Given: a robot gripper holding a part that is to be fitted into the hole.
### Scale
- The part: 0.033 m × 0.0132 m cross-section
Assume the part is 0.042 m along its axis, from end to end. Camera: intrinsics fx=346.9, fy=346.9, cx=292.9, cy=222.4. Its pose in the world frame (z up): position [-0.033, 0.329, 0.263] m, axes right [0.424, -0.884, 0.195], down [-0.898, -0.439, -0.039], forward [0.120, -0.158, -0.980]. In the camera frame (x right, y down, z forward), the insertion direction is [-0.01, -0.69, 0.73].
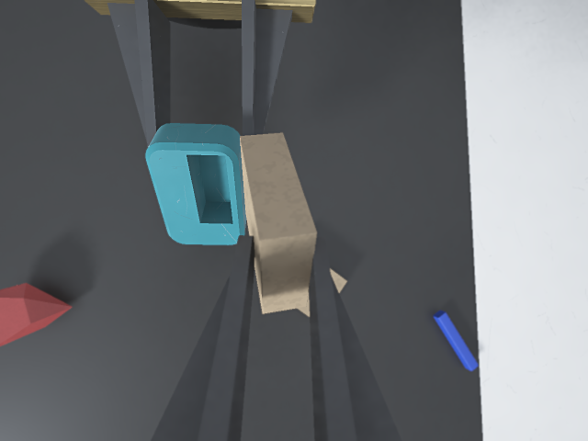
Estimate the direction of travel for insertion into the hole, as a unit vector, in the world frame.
[0.70, 0.20, -0.69]

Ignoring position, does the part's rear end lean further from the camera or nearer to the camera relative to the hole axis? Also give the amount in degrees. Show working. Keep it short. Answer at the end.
Leading end at (262, 176)
30 mm back along its center line: (278, 243)
If it were straight, that would be at (256, 240)
The difference has a component of 1.3 px further from the camera
At about 2.51 px/mm, that's 1.3 / 2.51 = 0.5 mm
Its rear end leans asin(0.5 / 30) = 1° that way, so its leading end points nearer to the camera
Final answer: further, 1 degree

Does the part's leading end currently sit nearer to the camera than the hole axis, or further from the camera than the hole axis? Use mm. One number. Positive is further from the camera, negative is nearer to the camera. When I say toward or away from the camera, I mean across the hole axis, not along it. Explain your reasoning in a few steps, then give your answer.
Leading end at (262, 176), hole at (211, 192)
Gap along the axis ≈ 10.3 mm
Pushed straight in, it lands at (264, 159)
Its miss has a component of 42.5 px nearer to the camera
Scale that way ≈ 2.15 px/mm
Offset = 42.5 / 2.15 = 19.8 mm
Final answer: -19.8

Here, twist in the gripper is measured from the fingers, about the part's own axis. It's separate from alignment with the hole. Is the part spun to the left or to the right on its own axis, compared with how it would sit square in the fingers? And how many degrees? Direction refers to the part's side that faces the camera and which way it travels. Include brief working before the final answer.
Across its leading end, its midline runs from (242, 178) to (281, 174)
Square in the fingers, that would run from (242, 178) to (281, 174)
So it's rolled about 0°
Final answer: 0 degrees

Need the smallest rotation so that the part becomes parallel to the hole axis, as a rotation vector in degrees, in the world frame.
[-8, -1, -9]

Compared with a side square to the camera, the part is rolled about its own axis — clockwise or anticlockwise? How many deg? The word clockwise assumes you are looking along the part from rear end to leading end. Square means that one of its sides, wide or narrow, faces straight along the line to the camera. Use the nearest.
clockwise, 9 degrees

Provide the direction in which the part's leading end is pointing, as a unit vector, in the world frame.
[0.64, 0.40, -0.66]

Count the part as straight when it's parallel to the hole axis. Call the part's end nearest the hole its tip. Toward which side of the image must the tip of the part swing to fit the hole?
Right

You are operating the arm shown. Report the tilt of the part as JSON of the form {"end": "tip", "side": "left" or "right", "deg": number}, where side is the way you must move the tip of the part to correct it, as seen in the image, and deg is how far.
{"end": "tip", "side": "right", "deg": 12}

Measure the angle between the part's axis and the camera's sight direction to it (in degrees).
40 degrees

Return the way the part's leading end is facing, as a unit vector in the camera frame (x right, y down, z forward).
[-0.21, -0.72, 0.66]

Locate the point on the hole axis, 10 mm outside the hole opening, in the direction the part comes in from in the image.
(207, 209)

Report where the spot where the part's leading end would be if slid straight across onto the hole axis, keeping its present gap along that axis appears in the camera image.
(207, 209)

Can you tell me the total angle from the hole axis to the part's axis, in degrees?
12 degrees
